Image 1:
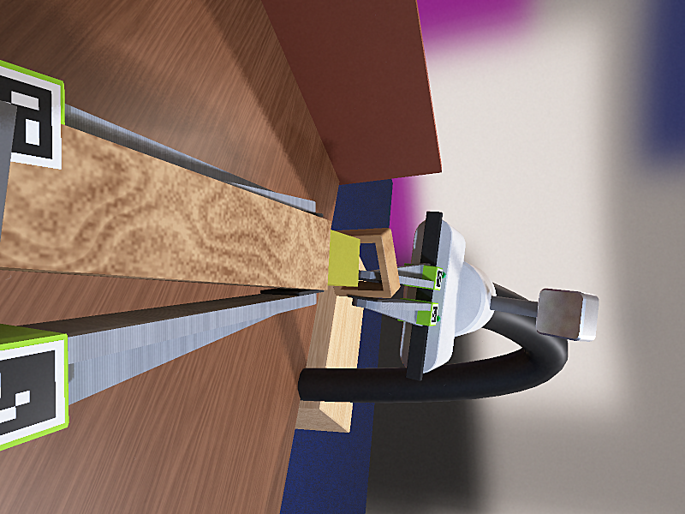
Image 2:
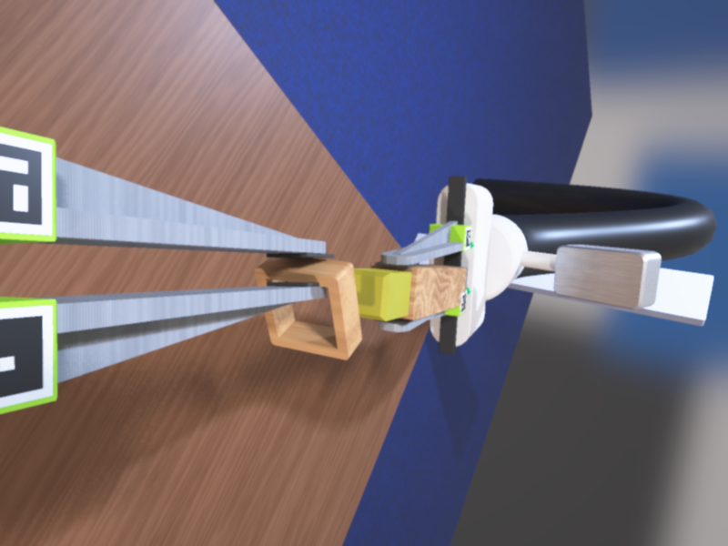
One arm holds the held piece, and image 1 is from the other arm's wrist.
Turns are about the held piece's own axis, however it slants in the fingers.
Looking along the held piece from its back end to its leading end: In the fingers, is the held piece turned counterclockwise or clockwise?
Clockwise
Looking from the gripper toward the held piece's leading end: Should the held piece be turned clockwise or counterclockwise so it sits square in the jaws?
Counterclockwise
